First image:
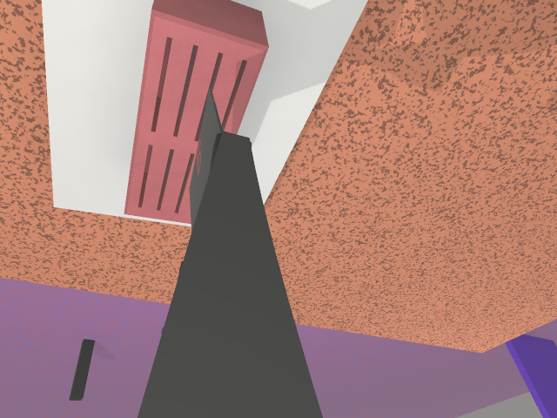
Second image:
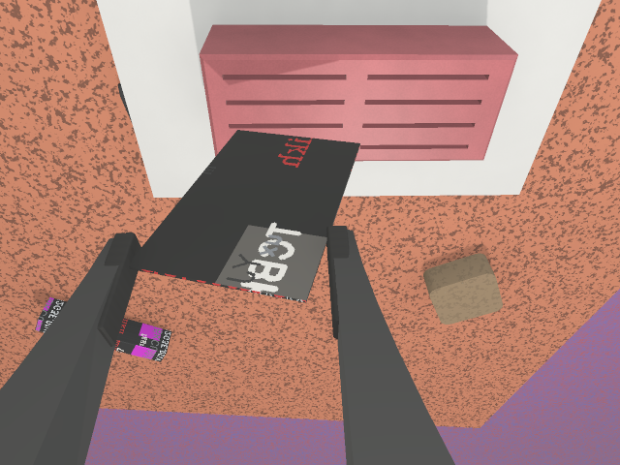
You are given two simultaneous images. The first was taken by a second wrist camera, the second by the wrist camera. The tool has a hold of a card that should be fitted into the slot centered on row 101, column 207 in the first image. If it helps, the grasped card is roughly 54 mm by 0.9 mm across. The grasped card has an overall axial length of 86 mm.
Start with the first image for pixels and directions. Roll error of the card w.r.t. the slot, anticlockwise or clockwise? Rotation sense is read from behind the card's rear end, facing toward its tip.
anticlockwise

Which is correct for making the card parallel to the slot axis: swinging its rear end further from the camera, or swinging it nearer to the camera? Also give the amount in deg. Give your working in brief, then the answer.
If it were straight, the card would be seen about 39° from end-on
It's seen about 23° from end-on
Its rear end leans 39 - 23 = 16° nearer to the camera, so its tip points further from the camera
So: 16 degrees further

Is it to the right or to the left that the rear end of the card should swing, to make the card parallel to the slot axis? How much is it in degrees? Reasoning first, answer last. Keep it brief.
Tip at [199, 141]
30 mm back along its center line: [202, 169]
If it were straight, that would be at [197, 185]
The difference has a component of 4.7 px to the right
At about 2.37 px/mm, that's 4.7 / 2.37 = 2.0 mm
Its rear end leans asin(2.0 / 30) = 4° that way, so its tip points to the left
So: 4 degrees left

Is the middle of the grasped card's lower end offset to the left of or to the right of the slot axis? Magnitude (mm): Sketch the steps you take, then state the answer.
Tip at [199, 141], slot at [207, 101]
Gap along the axis ≈ 28.0 mm
Pushed straight in, it lands at [200, 108]
Its miss has a component of 6.6 px to the left
Scale that way ≈ 1.92 px/mm
Offset = 6.6 / 1.92 = 3.4 mm
So: 3.4 mm left

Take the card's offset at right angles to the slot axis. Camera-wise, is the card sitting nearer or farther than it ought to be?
farther

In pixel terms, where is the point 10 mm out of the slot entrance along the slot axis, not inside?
[207, 112]

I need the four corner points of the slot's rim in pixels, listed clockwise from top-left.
[218, 52], [223, 53], [198, 141], [194, 140]

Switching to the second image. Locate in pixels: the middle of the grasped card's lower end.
[297, 137]

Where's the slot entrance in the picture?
[285, 102]

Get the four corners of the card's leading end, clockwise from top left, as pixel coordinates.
[240, 129], [357, 142], [357, 144], [240, 131]

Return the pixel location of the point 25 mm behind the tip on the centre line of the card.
[279, 168]

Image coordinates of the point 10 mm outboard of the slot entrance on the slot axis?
[285, 112]

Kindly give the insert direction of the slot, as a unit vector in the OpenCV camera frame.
[-0.03, -0.67, 0.74]

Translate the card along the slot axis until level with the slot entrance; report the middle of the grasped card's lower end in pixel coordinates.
[296, 107]
